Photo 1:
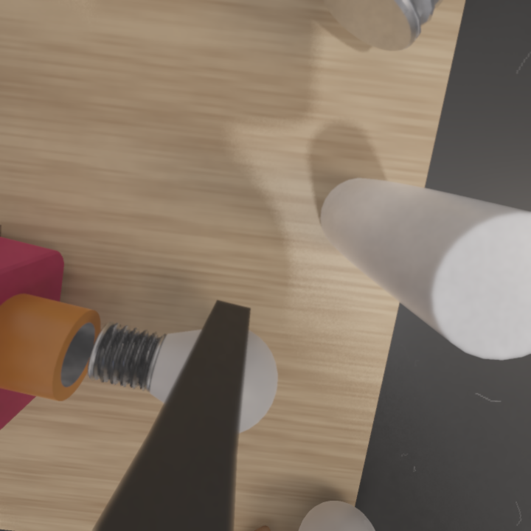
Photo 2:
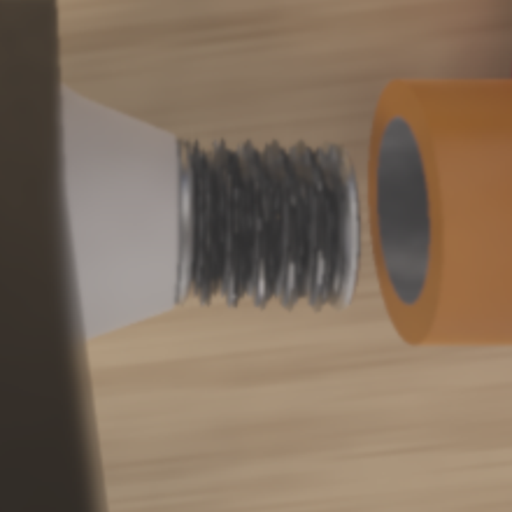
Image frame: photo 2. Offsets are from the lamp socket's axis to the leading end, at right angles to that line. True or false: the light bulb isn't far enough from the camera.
False
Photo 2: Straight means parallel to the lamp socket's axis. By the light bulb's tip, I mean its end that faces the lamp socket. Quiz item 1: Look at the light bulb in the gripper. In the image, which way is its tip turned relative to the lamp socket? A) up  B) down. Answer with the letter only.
B
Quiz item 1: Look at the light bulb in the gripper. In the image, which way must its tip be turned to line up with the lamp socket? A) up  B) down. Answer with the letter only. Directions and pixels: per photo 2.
A
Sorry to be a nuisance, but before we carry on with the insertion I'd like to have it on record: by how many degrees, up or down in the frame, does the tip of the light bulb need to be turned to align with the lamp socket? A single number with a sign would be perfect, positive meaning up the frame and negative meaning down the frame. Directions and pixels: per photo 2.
+2°
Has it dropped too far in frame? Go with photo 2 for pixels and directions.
Yes
